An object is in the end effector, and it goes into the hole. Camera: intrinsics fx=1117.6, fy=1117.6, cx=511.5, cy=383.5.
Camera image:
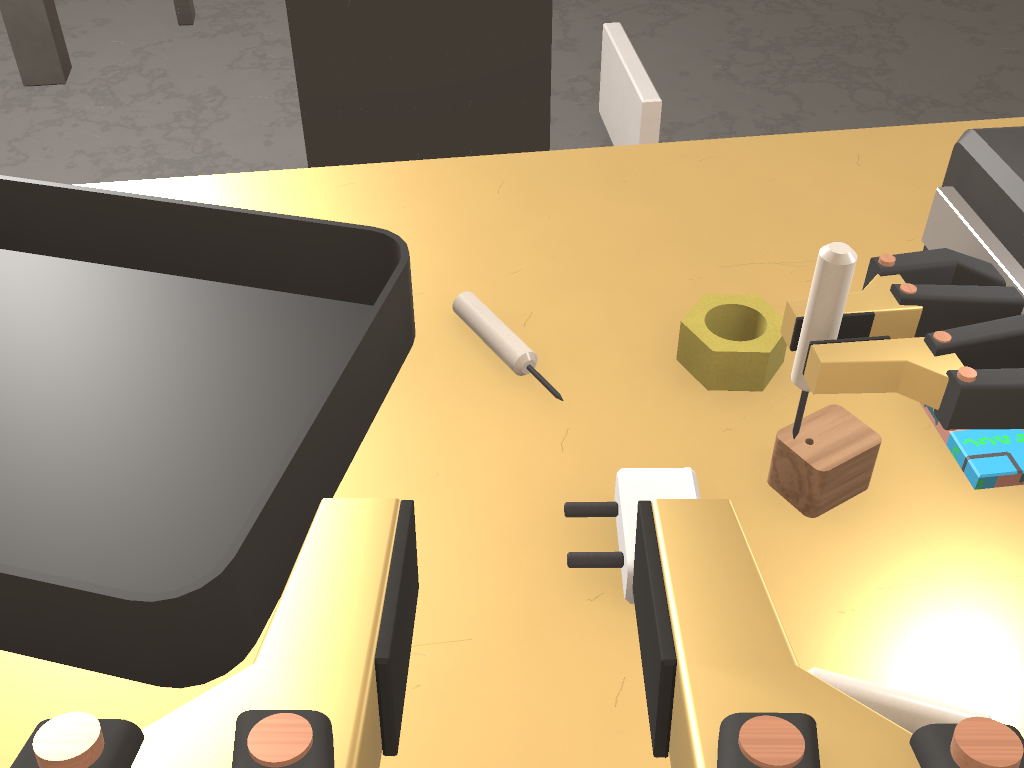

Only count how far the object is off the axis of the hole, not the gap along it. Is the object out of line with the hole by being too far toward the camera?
Yes
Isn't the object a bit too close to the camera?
Yes
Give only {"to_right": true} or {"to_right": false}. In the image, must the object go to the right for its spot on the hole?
{"to_right": true}
